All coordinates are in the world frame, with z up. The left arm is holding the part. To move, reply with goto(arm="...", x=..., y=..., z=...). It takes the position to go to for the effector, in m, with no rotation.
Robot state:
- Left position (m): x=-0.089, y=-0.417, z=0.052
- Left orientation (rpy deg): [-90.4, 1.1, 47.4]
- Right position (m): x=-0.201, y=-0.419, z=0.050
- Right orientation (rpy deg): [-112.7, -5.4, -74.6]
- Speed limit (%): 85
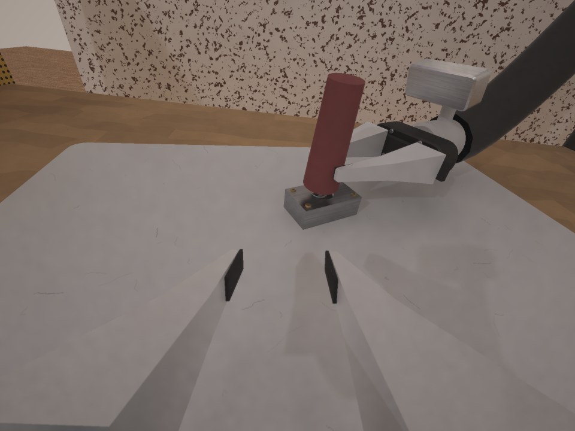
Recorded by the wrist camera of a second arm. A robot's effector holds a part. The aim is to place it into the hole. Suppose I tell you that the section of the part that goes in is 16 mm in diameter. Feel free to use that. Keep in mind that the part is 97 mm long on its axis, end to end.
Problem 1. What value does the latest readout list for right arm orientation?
[-112.7, -5.4, -74.6]
